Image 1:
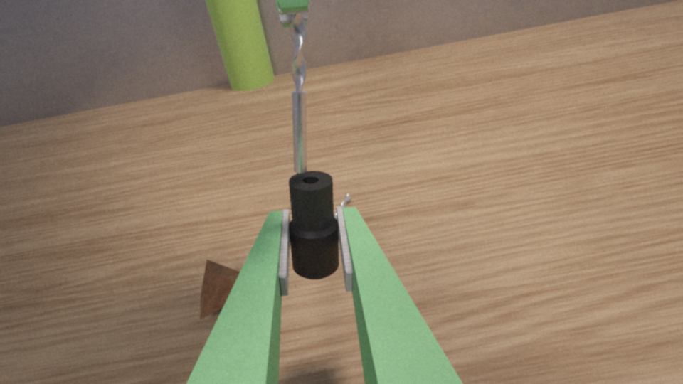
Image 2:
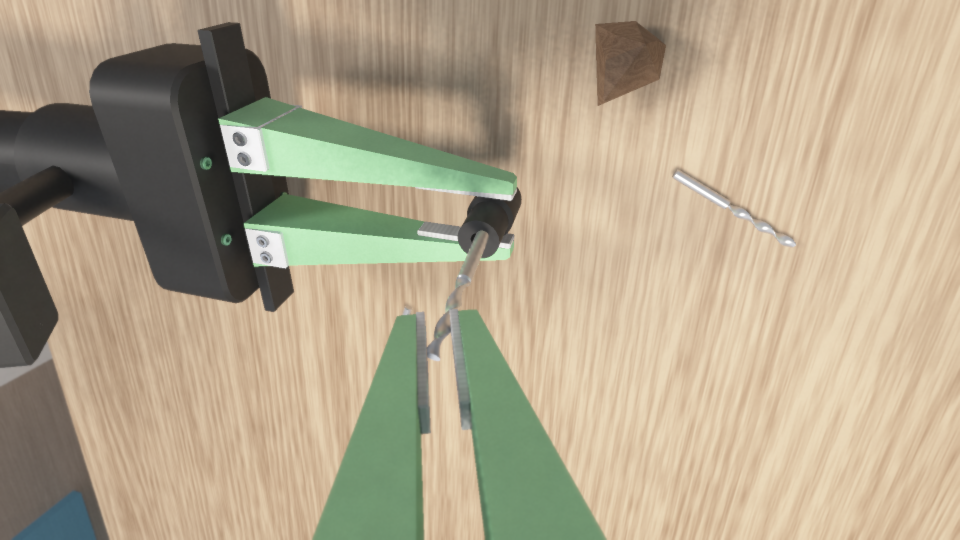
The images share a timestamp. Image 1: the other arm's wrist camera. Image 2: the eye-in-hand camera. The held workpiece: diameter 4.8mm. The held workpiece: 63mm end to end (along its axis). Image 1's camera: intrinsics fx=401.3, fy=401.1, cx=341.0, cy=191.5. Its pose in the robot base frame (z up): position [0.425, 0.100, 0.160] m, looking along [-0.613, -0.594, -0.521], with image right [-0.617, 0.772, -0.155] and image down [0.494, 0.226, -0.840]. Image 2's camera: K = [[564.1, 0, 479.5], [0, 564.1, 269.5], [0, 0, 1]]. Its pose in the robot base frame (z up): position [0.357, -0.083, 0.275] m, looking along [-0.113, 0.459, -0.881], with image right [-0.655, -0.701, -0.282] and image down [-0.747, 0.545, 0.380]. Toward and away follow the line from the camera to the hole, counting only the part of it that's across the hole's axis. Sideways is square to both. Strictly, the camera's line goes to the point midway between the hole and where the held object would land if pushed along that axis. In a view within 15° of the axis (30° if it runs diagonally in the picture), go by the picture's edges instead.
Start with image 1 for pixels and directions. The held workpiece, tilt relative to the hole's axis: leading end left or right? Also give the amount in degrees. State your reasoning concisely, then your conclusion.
Leading end at (300, 171)
50 mm back along its center line: (297, 18)
If it were straight, that would be at (289, 19)
The difference has a component of 8.3 px right
At about 3.37 px/mm, that's 8.3 / 3.37 = 2.5 mm
Its tail end leans asin(2.5 / 50) = 3° that way, so its leading end points left
Answer: left, 3°
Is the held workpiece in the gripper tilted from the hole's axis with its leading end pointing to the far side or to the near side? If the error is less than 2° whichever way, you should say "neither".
neither
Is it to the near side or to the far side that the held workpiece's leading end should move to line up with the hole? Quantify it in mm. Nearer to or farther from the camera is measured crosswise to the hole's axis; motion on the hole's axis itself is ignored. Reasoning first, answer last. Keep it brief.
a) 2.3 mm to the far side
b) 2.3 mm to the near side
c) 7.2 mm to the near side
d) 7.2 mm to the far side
Image 1: leading end at (300, 171), hole at (310, 180)
Image 2: leading end at (482, 235), hole at (478, 240)
Let g be the gap along the axis, d the offset away from image 1's camera, and s the offset to the right in image 1
s ≈ -3.3 mm
In image 1 it looks 3.2 mm out along the axis: 0.9 g + 0.44 d + 0.01 s = 3.2
In image 2 it looks 0.7 mm across the axis (right is positive): 0.91 d + 0.41 s = 0.7
Solving: g = 2.5 mm, d = 2.3 mm
Answer: b
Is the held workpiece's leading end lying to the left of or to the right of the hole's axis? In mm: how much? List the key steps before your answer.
Leading end at (300, 171), hole at (310, 180)
Gap along the axis ≈ 2.5 mm
Pushed straight in, it lands at (301, 177)
Its miss has a component of 9.4 px left
Scale that way ≈ 2.82 px/mm
Offset = 9.4 / 2.82 = 3.3 mm
Answer: left, 3.3 mm
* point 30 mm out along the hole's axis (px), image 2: (455, 284)
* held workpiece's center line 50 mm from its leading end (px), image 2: (445, 325)
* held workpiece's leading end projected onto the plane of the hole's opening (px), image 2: (484, 232)
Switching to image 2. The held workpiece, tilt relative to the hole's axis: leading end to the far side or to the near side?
near side
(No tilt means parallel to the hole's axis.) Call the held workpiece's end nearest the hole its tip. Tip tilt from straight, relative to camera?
2° toward the camera.
